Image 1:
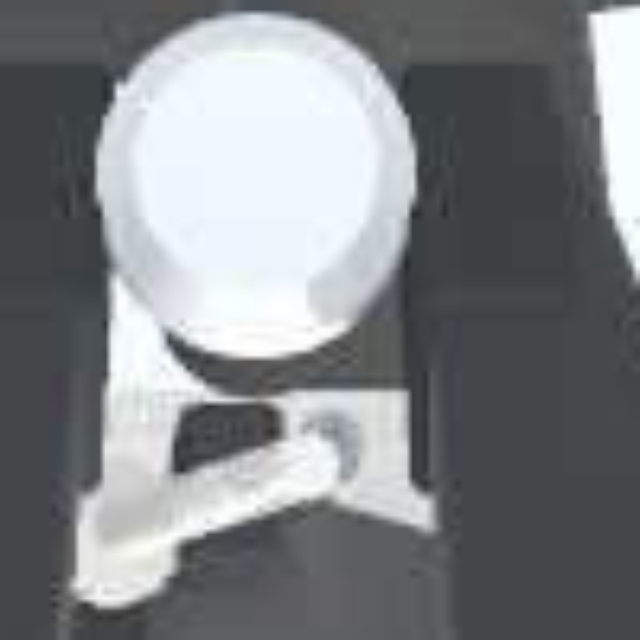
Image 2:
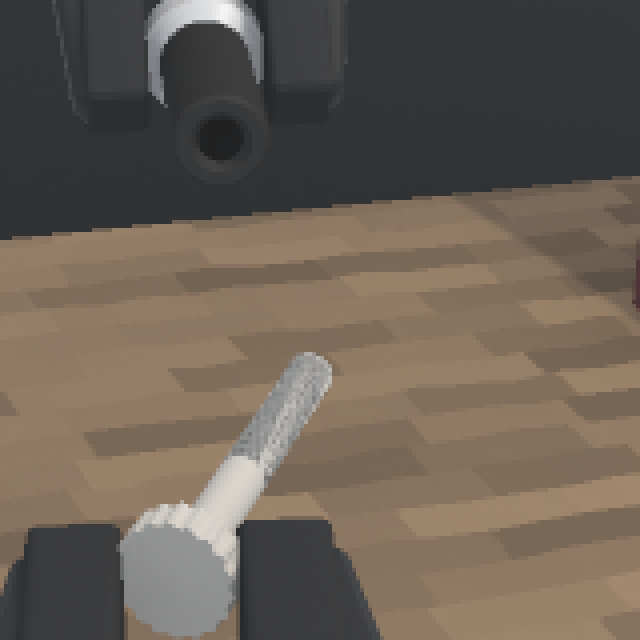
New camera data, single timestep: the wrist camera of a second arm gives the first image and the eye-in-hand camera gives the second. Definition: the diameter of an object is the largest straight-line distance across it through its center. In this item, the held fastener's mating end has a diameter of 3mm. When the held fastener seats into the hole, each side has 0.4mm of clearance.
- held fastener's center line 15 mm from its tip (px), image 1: [190, 505]
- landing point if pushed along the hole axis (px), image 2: [253, 133]
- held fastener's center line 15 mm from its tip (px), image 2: [238, 482]

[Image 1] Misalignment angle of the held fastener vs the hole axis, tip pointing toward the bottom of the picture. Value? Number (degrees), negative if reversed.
-0.3

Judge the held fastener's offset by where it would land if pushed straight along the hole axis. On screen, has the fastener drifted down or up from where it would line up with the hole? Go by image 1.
Down
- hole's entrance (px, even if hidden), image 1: [256, 293]
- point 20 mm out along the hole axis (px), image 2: [242, 245]
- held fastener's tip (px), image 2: [311, 372]
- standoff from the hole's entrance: 41.6 mm
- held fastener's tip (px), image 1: [311, 464]
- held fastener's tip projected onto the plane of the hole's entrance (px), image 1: [324, 310]
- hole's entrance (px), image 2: [221, 142]
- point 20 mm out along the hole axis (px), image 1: [256, 376]

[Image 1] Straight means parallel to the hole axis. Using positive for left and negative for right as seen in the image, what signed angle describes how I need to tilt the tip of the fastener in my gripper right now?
23.4°

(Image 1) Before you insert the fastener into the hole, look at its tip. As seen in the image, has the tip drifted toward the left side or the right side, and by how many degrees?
The right side, 23.4 degrees

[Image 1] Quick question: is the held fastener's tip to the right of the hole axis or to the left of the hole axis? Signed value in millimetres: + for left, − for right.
-2.7

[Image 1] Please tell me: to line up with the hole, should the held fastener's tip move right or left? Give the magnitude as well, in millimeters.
left, 2.7 mm

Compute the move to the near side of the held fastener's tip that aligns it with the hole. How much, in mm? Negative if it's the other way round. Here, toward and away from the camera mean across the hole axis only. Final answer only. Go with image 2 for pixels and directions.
-0.1

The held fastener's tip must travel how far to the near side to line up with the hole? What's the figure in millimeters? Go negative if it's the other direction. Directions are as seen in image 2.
-0.1

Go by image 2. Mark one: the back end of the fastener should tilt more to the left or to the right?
right

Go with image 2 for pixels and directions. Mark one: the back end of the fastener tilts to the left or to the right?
left
